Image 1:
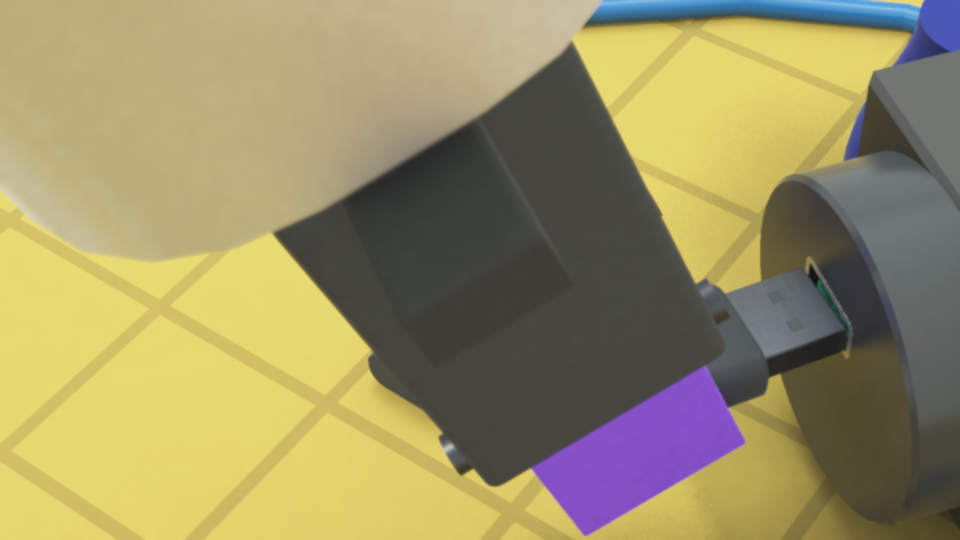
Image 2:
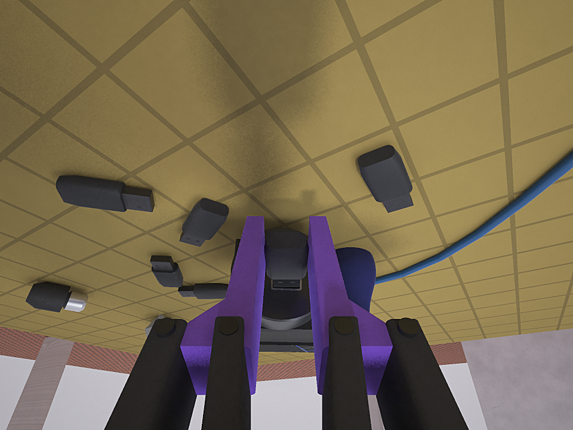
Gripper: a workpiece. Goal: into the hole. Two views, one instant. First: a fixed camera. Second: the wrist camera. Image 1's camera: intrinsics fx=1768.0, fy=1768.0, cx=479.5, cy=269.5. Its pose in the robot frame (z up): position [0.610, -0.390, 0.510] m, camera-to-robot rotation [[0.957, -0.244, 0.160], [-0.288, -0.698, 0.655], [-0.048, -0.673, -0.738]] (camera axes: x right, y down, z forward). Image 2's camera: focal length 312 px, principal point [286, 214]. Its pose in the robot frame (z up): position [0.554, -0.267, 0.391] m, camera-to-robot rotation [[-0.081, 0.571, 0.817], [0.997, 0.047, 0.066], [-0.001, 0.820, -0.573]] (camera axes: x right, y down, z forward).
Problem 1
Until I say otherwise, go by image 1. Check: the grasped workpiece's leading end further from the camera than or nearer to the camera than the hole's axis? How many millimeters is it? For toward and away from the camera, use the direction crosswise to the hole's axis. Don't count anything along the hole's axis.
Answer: 0.0 mm

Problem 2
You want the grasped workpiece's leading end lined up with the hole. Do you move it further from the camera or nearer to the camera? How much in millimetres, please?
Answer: 0.0 mm

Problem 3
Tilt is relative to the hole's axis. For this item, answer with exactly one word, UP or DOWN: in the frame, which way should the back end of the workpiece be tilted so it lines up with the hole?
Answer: UP

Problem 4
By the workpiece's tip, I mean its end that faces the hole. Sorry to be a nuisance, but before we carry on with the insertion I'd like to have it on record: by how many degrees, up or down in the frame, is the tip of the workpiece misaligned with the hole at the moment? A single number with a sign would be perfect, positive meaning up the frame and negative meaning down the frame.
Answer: +4°

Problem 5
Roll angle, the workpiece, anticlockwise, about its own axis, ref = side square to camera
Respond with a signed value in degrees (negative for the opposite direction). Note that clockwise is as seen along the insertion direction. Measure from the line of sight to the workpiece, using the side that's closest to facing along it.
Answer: 36

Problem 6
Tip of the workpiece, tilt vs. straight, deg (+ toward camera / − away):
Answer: -2°
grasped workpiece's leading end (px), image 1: [823, 308]
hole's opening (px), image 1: [827, 306]
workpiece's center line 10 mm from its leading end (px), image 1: [754, 332]
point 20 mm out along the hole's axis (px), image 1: [683, 345]
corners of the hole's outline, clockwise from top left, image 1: [810, 261], [850, 329], [846, 353], [806, 285]
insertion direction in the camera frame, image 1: [0.96, -0.24, 0.16]
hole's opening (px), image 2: [286, 283]
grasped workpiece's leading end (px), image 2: [286, 282]
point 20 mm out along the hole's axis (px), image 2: [290, 264]
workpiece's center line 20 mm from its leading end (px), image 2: [286, 262]
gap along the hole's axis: 0.6 mm
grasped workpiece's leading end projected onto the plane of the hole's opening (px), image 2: [286, 283]
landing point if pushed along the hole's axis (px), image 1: [827, 307]
